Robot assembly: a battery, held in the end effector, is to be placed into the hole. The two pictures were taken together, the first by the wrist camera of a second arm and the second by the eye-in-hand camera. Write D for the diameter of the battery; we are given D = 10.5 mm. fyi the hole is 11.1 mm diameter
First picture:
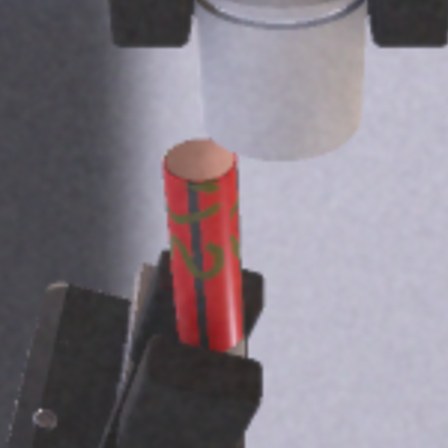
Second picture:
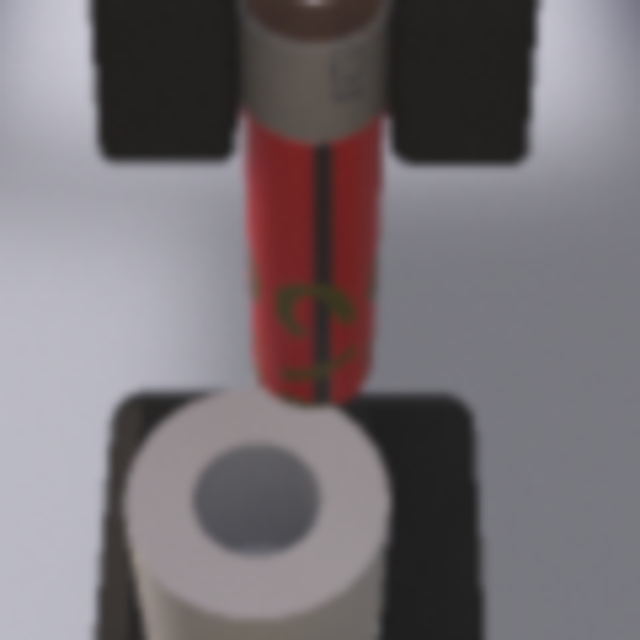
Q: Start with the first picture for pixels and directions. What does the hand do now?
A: Move the battery 11.4 mm right and 4.1 mm to the far side. Then guide it straight in.
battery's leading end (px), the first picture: [199, 159]
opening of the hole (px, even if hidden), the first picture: [280, 112]
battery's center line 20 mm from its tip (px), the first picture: [206, 264]
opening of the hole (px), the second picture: [257, 499]
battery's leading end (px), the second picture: [312, 359]
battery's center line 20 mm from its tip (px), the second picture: [313, 214]
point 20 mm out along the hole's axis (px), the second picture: [250, 368]
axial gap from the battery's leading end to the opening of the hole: 4.6 mm
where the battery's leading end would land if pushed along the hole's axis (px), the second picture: [312, 388]
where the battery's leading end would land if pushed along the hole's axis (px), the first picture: [198, 132]
